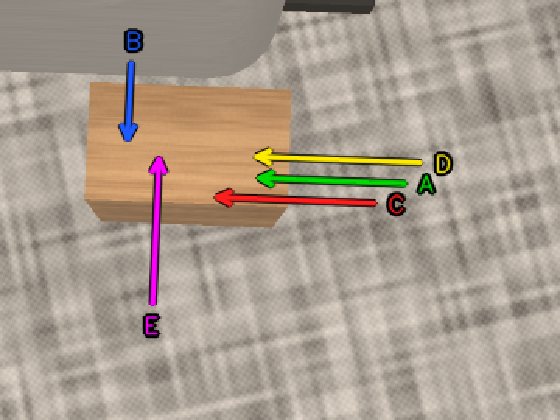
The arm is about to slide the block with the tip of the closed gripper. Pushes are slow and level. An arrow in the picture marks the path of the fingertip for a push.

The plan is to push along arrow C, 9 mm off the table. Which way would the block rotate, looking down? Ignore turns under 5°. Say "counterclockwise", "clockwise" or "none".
clockwise
